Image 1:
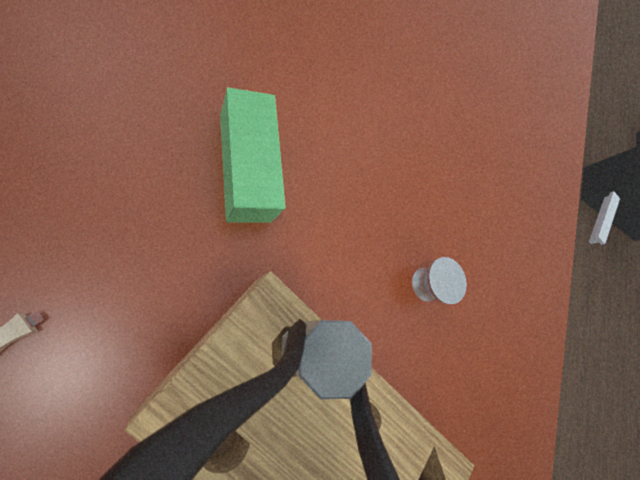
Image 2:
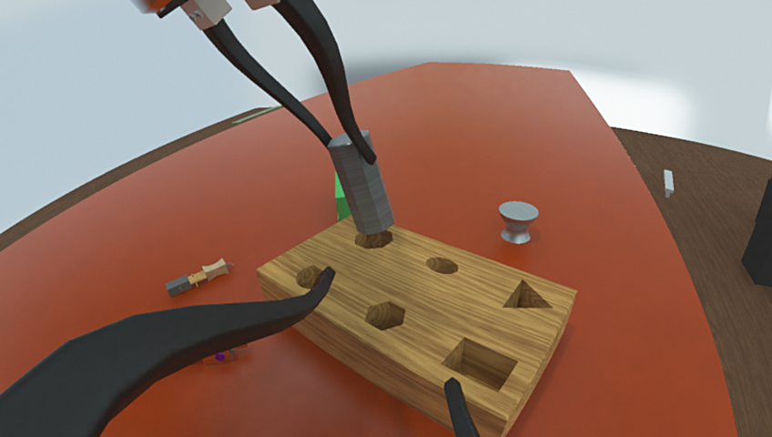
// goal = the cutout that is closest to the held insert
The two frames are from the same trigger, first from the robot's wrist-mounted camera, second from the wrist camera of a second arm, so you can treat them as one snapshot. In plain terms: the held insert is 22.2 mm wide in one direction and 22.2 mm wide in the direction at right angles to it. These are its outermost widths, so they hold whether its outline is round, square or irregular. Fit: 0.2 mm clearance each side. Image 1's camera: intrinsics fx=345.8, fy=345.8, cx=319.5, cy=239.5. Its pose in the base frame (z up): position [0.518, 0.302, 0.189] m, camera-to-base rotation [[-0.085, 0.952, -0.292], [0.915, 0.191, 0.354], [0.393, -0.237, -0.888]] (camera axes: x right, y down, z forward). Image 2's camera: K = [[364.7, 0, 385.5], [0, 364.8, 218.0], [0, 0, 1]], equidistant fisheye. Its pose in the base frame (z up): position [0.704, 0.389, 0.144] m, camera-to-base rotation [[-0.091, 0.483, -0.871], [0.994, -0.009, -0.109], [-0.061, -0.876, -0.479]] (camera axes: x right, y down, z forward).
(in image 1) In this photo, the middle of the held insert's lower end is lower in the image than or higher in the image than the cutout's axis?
Higher
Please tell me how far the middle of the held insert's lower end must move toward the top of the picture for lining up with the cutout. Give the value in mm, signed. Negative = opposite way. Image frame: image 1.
-2.1
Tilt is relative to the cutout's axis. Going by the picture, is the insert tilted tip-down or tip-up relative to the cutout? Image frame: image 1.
tip-up
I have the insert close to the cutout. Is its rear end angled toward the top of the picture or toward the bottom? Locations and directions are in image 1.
Bottom
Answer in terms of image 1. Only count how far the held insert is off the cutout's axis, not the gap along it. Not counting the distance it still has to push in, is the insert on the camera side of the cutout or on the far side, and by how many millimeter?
On the far side, 2.0 mm.
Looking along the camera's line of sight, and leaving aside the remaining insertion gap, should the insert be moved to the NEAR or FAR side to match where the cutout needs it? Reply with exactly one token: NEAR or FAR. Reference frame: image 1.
NEAR
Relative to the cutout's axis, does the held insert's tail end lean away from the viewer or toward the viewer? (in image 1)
Toward
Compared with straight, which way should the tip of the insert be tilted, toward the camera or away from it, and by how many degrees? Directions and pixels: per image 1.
Toward the camera, 11°
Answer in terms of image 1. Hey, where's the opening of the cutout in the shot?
(295, 350)
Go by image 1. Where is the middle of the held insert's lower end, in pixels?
(306, 347)
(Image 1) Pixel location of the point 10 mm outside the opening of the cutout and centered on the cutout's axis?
(303, 351)
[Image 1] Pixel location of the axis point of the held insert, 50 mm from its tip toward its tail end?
(332, 357)
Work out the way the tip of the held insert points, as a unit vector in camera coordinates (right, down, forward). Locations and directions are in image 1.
[-0.20, 0.23, 0.95]
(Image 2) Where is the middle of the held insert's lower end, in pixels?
(376, 224)
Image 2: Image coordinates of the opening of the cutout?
(373, 238)
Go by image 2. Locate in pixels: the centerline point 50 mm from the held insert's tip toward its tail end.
(350, 146)
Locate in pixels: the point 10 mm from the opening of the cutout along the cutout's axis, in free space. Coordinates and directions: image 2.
(372, 223)
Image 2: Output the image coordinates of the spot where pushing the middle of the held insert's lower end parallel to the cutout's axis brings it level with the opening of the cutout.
(377, 236)
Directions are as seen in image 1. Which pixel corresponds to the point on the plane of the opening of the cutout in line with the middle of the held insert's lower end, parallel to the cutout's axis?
(300, 346)
